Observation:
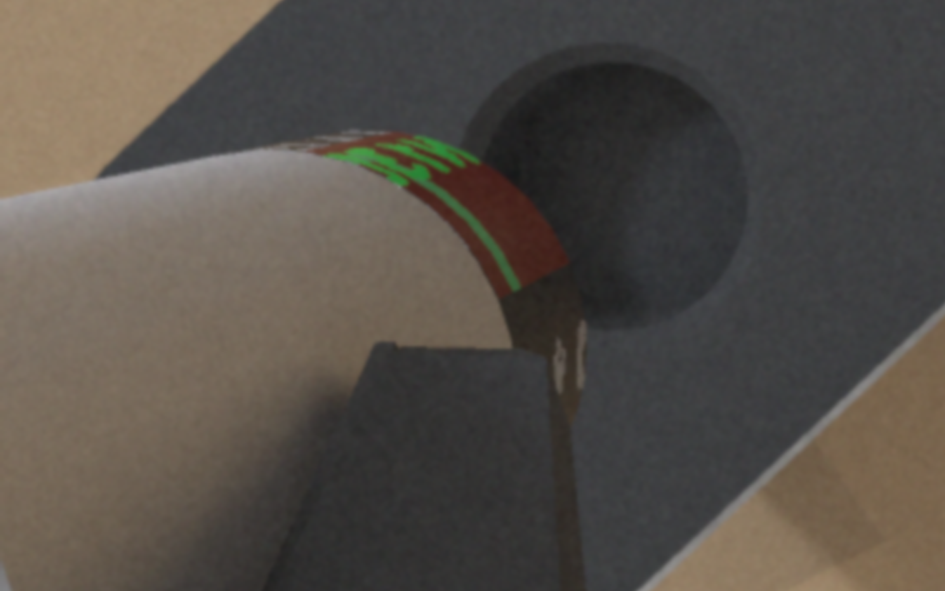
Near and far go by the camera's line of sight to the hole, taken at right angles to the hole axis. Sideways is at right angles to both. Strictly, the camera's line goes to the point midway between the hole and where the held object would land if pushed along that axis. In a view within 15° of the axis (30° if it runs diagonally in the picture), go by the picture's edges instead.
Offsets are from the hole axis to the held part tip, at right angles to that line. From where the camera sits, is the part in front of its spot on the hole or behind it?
in front
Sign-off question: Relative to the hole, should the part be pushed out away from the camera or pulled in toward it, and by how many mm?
Out away from the camera, 6.2 mm
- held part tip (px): (373, 344)
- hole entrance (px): (606, 199)
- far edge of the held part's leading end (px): (178, 434)
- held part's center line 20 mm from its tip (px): (179, 440)
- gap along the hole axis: 64.4 mm
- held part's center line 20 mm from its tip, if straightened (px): (179, 440)
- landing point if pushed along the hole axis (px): (673, 197)
